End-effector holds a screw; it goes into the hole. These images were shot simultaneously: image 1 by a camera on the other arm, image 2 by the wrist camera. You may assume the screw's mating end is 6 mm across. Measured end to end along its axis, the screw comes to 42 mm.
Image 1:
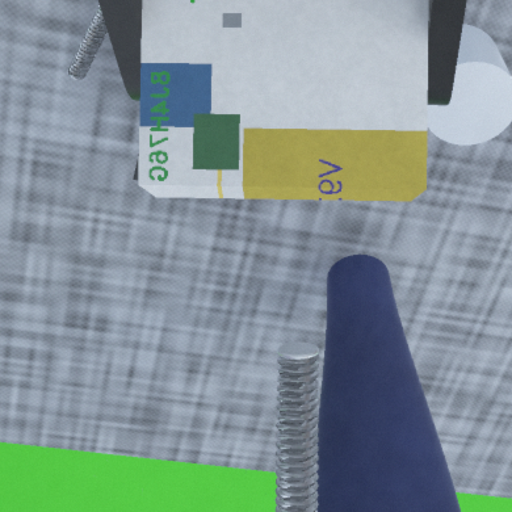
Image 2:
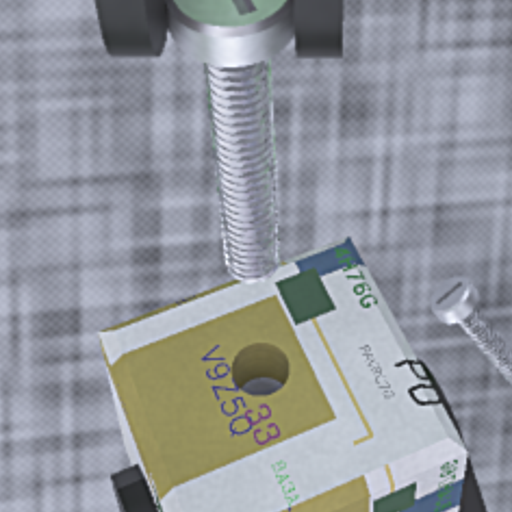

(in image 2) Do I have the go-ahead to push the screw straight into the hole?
Yes. It's lined up and straight, so guide it straight in.
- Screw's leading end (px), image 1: (298, 348)
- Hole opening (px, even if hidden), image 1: (300, 180)
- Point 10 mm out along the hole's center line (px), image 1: (299, 252)
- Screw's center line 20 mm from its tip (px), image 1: (296, 495)
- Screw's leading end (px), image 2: (252, 260)
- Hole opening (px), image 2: (260, 369)
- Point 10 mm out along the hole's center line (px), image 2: (257, 325)
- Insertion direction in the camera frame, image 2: [0.01, 0.70, 0.71]
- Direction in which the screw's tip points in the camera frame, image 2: [0.02, 0.70, 0.72]
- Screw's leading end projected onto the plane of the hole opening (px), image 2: (260, 369)
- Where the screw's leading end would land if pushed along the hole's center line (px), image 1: (300, 180)
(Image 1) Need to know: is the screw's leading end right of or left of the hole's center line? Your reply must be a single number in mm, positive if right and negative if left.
0.0
